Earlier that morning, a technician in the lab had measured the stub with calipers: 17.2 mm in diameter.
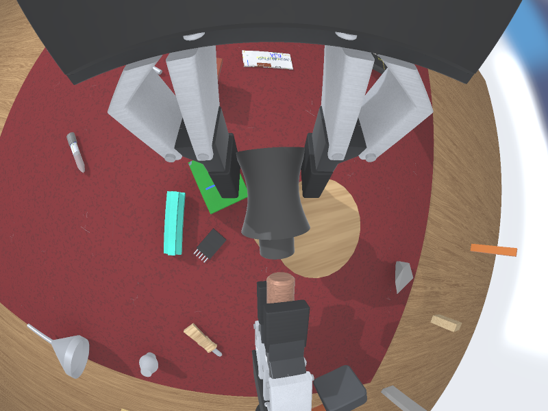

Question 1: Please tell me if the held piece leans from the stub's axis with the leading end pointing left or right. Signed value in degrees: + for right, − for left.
4
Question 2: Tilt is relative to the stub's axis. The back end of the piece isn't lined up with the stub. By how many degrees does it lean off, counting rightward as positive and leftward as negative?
-4°
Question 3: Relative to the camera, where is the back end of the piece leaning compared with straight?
Toward the camera
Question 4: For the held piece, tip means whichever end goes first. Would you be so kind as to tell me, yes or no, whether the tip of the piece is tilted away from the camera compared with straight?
Yes
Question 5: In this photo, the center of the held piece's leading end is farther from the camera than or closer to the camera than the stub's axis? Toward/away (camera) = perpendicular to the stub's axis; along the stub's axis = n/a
farther
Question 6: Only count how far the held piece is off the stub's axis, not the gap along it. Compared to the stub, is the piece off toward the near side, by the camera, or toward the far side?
Toward the far side, 11.8 mm.
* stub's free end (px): (280, 276)
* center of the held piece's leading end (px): (277, 252)
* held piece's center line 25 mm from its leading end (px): (274, 214)
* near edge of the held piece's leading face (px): (277, 259)
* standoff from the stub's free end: 11.7 mm
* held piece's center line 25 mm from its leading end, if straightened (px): (277, 213)
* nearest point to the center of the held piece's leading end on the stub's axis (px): (281, 258)
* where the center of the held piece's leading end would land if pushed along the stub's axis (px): (277, 269)
